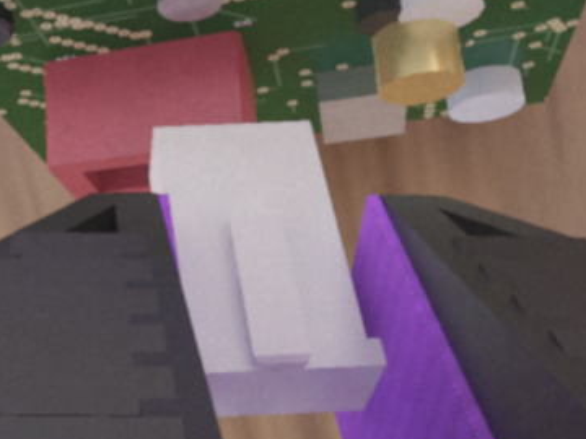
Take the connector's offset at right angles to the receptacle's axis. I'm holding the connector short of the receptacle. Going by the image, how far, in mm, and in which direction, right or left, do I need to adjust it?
6.0 mm, left
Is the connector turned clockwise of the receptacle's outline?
Yes.
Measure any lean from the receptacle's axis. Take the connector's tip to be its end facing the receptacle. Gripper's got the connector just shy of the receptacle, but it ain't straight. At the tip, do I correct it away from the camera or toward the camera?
Toward
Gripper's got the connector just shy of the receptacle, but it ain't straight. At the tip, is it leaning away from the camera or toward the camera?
Away
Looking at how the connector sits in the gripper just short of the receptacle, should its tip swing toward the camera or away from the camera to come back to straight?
Its tip should swing 22° toward the camera.
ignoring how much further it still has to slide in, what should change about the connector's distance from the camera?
make it farther
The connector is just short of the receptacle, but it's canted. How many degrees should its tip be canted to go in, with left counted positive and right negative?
-4°
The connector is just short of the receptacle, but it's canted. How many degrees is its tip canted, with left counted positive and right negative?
+4°
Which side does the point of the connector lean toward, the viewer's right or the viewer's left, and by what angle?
The viewer's left, 4°
